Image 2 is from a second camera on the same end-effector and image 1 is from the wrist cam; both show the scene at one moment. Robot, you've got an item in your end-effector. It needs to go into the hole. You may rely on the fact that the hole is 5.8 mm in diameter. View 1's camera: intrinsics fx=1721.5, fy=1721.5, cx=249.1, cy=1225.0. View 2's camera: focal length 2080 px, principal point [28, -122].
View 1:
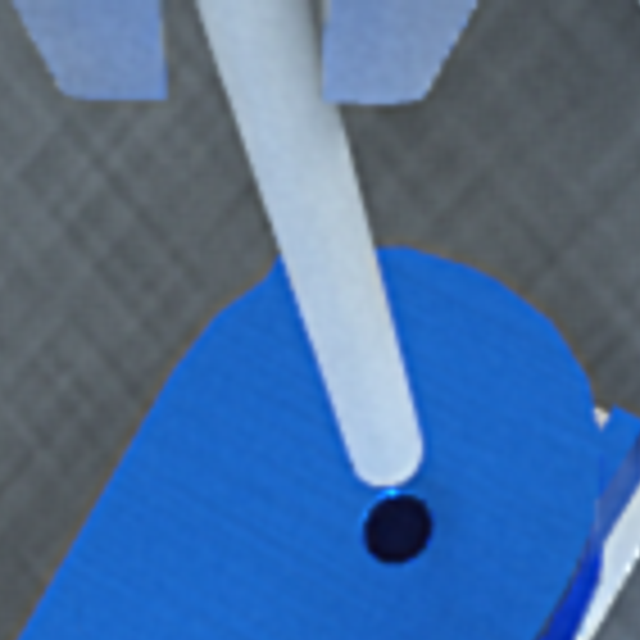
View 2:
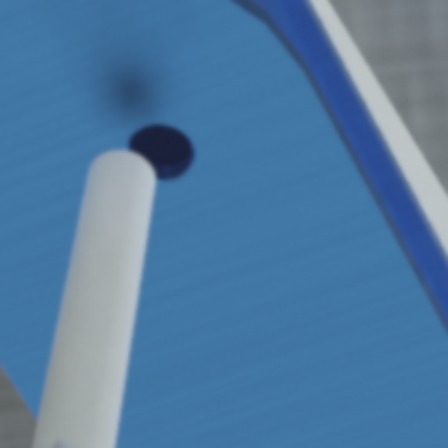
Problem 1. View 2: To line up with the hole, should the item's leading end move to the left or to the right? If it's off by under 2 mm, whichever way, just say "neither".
Right

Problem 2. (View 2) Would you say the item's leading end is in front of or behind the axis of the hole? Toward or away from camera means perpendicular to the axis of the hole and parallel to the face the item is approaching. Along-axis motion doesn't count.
In front

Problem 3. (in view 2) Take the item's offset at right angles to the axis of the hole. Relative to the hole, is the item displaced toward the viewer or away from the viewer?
Toward the viewer

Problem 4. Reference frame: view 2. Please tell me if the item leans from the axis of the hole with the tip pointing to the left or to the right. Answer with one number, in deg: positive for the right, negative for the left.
1.6

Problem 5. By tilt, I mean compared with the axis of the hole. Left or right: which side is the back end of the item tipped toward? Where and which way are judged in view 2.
Left

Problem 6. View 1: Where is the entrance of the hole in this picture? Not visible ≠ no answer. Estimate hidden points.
[396, 527]

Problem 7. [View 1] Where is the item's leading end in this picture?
[388, 455]

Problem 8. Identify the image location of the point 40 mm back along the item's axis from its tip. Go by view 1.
[288, 117]

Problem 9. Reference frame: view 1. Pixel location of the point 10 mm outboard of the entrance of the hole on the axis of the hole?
[378, 475]

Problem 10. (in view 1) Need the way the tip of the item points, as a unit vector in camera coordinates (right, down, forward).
[0.22, 0.04, 0.98]

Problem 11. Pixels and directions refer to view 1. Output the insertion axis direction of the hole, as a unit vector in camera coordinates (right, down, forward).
[0.23, 0.00, 0.97]

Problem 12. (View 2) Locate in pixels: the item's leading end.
[122, 174]

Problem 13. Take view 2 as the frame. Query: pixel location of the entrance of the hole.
[159, 154]

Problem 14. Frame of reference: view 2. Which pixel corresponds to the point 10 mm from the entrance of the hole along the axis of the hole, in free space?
[152, 223]

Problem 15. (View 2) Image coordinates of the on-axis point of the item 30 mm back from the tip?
[80, 410]

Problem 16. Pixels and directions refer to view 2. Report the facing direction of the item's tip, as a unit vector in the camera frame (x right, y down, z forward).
[0.14, -0.43, 0.89]

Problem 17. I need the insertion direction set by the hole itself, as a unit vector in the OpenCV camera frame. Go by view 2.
[0.11, -0.45, 0.88]

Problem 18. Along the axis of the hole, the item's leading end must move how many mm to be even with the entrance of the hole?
5.8 mm

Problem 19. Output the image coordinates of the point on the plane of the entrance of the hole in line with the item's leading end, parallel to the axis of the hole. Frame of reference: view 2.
[127, 135]

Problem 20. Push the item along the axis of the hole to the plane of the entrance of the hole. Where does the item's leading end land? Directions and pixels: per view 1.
[398, 486]

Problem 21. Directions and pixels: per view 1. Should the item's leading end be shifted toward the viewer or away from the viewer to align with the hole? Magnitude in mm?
Toward, 3.1 mm

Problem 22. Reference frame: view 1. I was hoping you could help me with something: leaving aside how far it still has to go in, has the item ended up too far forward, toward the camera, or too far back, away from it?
back
